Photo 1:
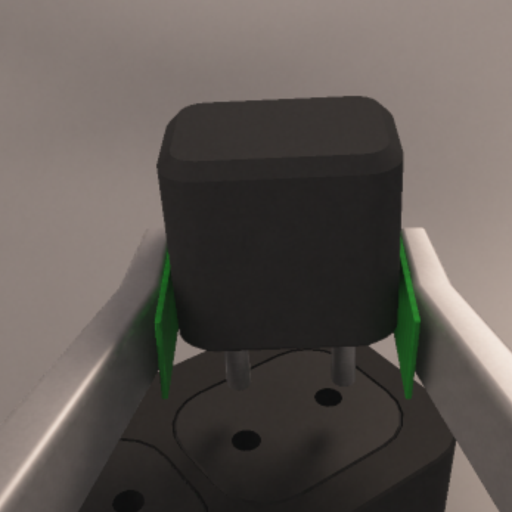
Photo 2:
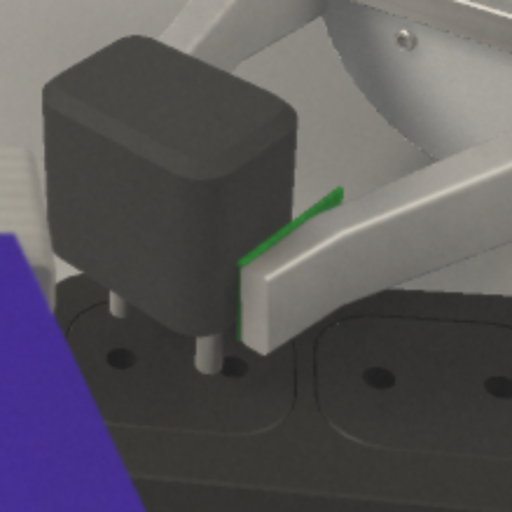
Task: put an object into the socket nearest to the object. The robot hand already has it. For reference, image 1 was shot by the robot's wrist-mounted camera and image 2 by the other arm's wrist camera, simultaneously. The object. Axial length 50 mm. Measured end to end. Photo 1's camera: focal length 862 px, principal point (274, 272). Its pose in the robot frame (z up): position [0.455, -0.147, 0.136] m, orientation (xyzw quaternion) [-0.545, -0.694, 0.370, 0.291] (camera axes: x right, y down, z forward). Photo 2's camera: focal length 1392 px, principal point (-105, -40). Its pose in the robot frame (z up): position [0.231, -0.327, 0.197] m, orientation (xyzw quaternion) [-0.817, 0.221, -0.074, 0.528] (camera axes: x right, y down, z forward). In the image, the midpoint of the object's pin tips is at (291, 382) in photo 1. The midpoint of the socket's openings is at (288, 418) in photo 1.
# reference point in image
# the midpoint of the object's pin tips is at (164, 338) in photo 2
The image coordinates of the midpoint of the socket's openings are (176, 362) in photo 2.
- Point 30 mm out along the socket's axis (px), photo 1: (290, 284)
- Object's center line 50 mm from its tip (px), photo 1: (278, 128)
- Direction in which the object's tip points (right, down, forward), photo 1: [0.05, 0.83, 0.55]
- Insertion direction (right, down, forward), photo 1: [0.00, 0.83, 0.56]
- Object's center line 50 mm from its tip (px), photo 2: (166, 94)
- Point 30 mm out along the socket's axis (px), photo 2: (172, 222)
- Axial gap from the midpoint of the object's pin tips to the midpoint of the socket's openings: 7 mm
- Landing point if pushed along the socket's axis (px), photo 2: (165, 368)
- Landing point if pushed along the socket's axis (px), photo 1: (291, 409)
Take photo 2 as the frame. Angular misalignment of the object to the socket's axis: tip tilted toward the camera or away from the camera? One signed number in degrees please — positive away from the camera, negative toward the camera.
2
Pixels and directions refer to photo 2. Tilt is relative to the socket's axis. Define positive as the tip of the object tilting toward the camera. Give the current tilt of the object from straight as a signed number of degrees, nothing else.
-2
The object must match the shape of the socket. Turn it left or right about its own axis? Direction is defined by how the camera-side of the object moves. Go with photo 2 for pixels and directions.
Right
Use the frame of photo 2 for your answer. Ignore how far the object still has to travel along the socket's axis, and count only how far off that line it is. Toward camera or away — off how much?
1 mm toward the camera.
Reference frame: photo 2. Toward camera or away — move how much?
1 mm away from the camera.
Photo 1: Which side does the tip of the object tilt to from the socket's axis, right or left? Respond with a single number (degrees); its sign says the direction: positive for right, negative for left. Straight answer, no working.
3
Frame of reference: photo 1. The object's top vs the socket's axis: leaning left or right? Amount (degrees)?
Left, 3 deg
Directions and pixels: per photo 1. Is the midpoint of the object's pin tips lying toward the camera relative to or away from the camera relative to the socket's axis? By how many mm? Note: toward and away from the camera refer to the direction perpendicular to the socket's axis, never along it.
Away, 2 mm
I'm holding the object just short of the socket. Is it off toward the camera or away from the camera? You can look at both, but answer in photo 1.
It's off away from the camera.
